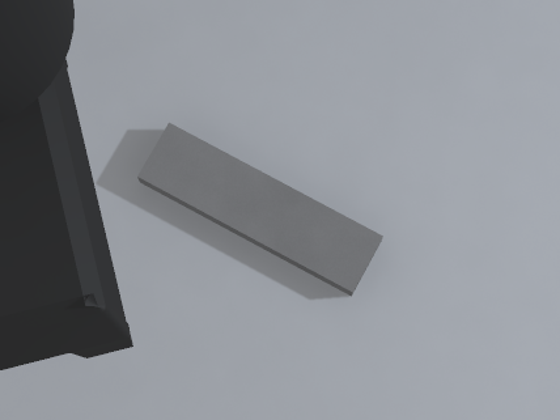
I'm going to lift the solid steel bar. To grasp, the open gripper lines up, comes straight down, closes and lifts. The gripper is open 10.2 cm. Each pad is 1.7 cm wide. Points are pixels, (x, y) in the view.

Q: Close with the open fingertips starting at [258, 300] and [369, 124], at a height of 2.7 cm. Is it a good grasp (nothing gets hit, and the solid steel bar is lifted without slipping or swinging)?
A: No
